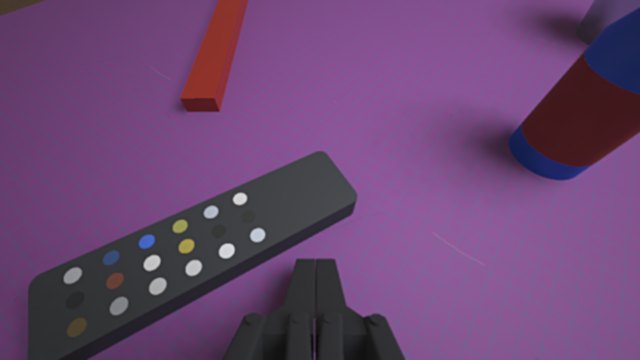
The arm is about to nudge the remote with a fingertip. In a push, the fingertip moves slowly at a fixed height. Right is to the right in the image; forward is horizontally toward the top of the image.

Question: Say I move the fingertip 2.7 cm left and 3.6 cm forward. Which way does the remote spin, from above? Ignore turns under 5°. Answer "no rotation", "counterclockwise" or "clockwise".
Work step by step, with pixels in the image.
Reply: The push goes from (315, 268) to (269, 203).
In the image, it goes mostly up.
The center of mass is at (216, 240).
The push's line passes right of the center of mass.
Pushing up, right of the center of mass, turns it counterclockwise.
Answer: counterclockwise

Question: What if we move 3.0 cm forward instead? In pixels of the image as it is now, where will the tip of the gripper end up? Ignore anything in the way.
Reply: (316, 214)
